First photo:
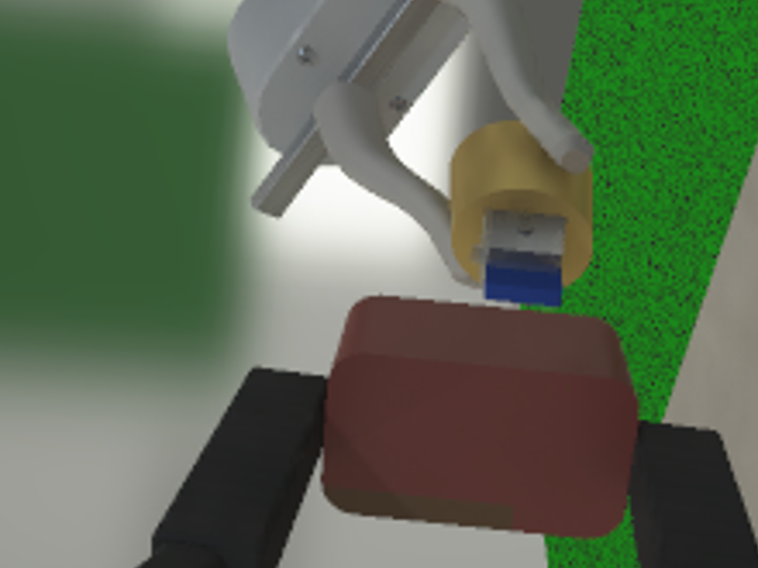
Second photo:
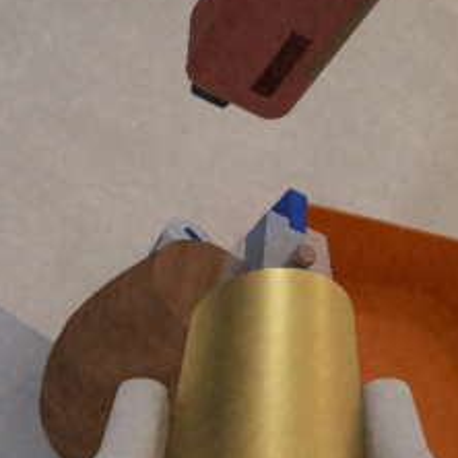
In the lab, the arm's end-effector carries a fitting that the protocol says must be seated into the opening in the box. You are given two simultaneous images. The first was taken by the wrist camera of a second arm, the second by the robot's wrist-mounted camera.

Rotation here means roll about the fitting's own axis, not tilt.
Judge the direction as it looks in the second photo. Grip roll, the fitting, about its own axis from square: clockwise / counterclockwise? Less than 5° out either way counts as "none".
Clockwise
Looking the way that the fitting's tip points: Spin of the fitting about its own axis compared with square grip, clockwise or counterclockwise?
Clockwise
